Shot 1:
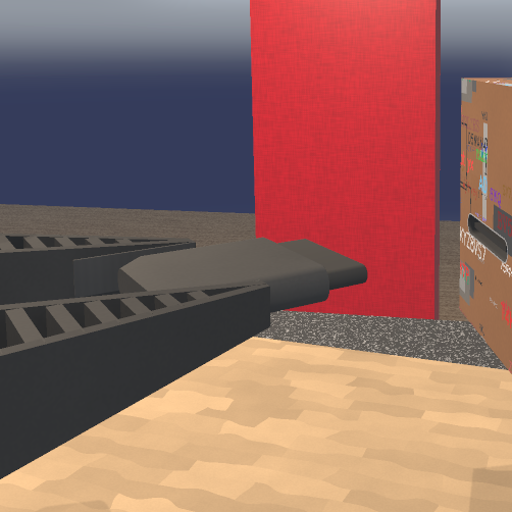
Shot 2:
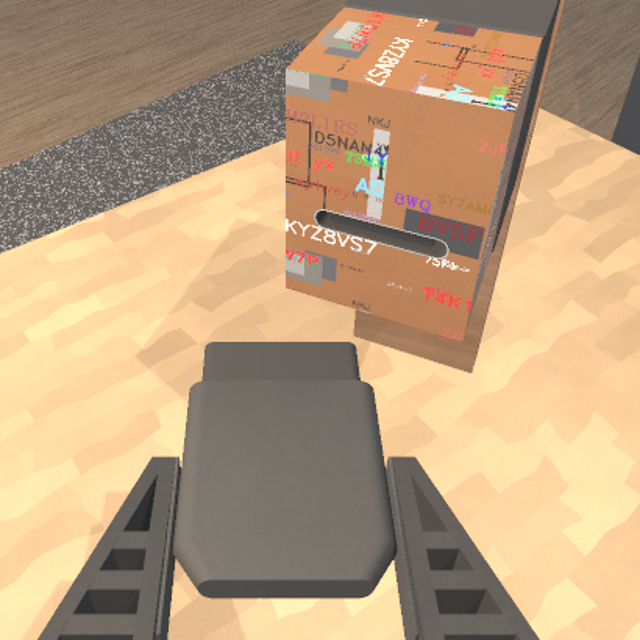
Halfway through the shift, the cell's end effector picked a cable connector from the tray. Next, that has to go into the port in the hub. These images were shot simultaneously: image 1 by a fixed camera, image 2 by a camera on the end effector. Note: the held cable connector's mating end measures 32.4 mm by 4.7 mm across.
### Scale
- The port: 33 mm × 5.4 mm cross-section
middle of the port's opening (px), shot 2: (379, 233)

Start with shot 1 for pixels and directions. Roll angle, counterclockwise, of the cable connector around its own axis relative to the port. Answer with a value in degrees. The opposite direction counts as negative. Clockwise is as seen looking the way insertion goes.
-1
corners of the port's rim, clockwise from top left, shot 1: (468, 212), (507, 242), (506, 264), (468, 231)
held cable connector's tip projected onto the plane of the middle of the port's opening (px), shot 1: (475, 251)
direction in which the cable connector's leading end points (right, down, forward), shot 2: [0.00, -0.62, 0.79]
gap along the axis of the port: 38 mm
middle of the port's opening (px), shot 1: (486, 236)

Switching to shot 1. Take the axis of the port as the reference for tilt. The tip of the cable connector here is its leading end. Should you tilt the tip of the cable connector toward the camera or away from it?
toward

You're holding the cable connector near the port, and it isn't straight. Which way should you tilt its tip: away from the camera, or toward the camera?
toward
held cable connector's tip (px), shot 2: (280, 348)
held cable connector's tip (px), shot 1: (333, 259)
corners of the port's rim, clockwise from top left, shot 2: (316, 208), (447, 242), (444, 260), (316, 225)
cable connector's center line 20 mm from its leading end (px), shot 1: (262, 272)
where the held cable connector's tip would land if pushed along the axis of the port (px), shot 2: (341, 244)
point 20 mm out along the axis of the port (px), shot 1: (408, 240)

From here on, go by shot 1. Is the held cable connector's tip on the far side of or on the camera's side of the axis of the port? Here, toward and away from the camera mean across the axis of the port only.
far side

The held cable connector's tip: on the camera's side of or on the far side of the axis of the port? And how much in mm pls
11 mm to the far side
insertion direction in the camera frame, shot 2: [0.42, -0.57, 0.71]
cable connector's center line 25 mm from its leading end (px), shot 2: (282, 450)

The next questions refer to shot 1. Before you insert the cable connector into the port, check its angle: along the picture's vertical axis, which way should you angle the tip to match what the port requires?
Down

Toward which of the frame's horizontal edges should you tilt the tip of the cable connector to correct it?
Toward the bottom edge

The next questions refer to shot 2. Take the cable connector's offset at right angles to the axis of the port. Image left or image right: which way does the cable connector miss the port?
Image left

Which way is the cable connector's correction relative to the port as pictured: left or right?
Right
